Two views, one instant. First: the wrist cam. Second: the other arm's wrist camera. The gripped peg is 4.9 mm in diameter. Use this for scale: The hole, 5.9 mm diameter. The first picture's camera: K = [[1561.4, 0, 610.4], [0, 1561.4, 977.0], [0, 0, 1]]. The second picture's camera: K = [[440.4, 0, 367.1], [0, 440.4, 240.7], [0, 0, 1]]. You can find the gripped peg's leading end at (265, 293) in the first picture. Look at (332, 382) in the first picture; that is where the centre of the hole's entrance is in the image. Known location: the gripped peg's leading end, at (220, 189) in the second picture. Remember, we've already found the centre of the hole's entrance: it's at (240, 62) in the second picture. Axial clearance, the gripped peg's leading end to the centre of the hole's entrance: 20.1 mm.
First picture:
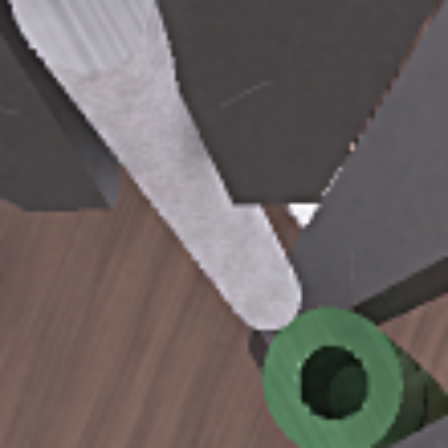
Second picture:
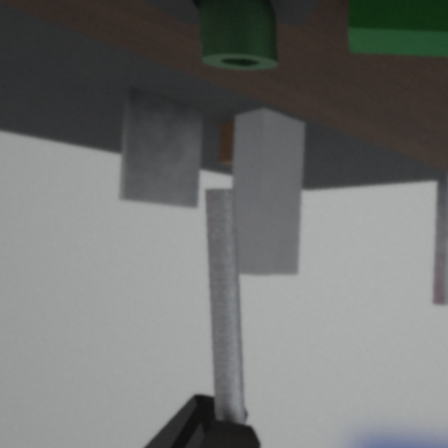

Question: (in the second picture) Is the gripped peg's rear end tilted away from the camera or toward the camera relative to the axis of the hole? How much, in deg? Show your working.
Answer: Tip at (220, 189)
30 mm back along its center line: (228, 365)
If it were straight, that would be at (230, 357)
The difference has a component of 7.9 px toward the camera
At about 2.48 px/mm, that's 7.9 / 2.48 = 3.2 mm
Its rear end leans asin(3.2 / 30) = 6° that way, so its tip points away from the camera
=> Toward, 6°
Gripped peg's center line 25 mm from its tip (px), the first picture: (212, 208)
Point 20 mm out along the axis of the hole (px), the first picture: (283, 355)
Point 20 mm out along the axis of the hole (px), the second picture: (246, 188)
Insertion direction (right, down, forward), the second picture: [0.00, -0.98, -0.18]
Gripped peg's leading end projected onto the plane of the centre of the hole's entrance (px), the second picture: (212, 61)
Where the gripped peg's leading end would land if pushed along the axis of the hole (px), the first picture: (318, 330)
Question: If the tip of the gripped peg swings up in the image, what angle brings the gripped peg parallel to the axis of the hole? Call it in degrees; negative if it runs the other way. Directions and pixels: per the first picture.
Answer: 2
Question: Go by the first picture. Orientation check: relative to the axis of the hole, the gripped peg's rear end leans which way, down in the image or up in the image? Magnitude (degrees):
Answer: Up, 2°
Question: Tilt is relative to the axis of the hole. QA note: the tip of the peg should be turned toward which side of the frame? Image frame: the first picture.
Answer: Right
